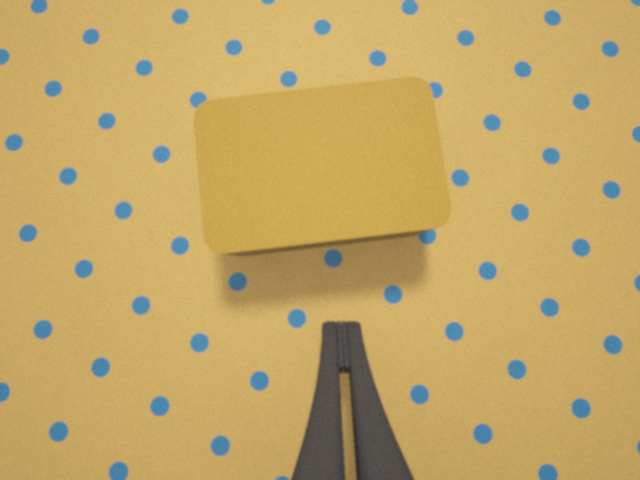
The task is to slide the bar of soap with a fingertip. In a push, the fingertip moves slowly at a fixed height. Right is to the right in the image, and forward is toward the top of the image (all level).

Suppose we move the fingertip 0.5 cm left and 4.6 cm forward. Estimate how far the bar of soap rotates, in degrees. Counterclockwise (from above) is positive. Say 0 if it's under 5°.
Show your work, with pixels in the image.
The push goes from (341, 324) to (327, 217).
In the image, it goes mostly up.
The center of mass is at (320, 173). Projected to the push's height, it's at (320, 178).
The push's line passes through the center of mass.
Pushing up, through the center of mass, slides it with almost no turn.
Answer: 0

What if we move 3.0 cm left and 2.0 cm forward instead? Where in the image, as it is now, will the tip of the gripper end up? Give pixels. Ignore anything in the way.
(271, 276)

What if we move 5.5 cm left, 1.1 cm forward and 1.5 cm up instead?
(199, 303)
